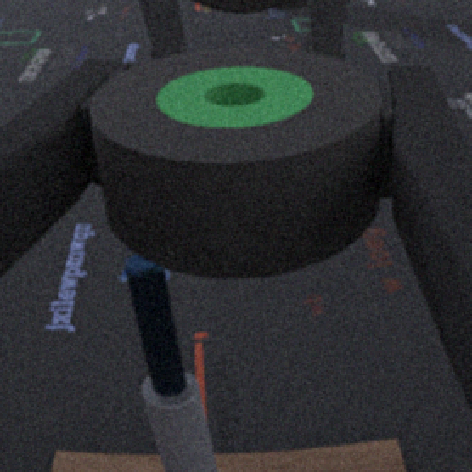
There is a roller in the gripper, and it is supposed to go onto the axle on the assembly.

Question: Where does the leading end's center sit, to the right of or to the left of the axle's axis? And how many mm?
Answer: 18.8 mm right
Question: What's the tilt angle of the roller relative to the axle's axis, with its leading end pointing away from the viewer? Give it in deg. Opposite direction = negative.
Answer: 0
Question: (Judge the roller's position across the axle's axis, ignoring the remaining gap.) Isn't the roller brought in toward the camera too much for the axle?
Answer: Yes
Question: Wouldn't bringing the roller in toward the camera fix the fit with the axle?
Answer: No
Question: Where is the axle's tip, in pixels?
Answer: (143, 260)
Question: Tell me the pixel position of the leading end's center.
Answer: (242, 199)
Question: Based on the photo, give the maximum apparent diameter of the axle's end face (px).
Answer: 30
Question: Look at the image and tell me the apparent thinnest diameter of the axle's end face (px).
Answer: 17
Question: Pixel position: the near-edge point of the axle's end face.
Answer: (144, 269)
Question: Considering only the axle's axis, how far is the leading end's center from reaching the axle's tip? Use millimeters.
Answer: 20.8 mm
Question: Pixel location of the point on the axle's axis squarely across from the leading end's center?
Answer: (128, 167)
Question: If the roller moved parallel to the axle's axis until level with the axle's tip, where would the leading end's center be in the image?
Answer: (252, 298)
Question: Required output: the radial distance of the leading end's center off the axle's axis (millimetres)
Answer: 24.0
